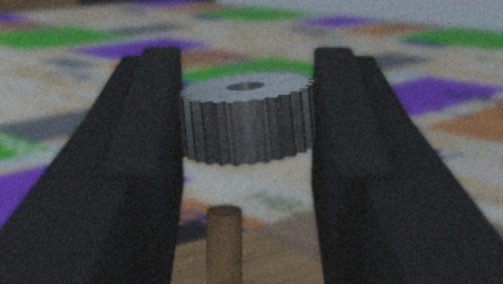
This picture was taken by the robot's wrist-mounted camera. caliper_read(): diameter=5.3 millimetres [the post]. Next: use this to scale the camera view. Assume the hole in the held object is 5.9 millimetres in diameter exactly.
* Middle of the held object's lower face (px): (250, 145)
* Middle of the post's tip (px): (224, 210)
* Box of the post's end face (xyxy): [206, 204, 242, 216]
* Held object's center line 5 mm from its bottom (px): (247, 112)
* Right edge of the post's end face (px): (242, 210)
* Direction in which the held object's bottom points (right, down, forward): [0.09, 0.99, 0.06]
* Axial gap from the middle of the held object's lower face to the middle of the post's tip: 0.0092 m
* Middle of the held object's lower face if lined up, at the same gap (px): (224, 148)
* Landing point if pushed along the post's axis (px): (250, 206)

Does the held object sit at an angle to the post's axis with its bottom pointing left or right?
Right

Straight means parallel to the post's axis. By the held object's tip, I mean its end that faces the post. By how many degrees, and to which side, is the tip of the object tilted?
6° to the right

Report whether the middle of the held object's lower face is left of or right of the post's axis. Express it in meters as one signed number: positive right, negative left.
0.0039

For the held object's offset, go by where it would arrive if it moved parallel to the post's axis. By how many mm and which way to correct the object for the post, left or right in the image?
3.9 mm left

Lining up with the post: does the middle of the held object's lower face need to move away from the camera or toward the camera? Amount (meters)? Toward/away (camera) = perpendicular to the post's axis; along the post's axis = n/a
Toward, 0.0017 m

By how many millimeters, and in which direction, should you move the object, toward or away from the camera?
1.7 mm toward the camera

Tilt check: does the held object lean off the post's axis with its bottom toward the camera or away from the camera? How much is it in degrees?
Away, 1°

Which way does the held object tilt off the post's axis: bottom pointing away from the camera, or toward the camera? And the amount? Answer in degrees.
Away, 1°
